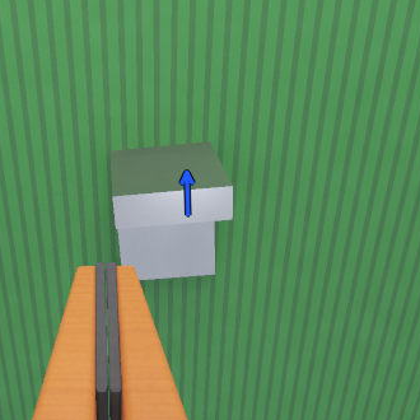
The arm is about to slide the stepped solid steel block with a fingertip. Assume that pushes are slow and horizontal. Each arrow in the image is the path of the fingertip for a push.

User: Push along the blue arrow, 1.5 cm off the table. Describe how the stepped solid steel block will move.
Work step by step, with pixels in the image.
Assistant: The push goes from [188, 214] to [186, 172].
In the image, it goes mostly up.
The center of mass is at [165, 202].
The push's line passes right of the center of mass.
Pushing up, right of the center of mass, turns it counterclockwise.
Answer: It slides, and turns counterclockwise by about 5° (seen from above).
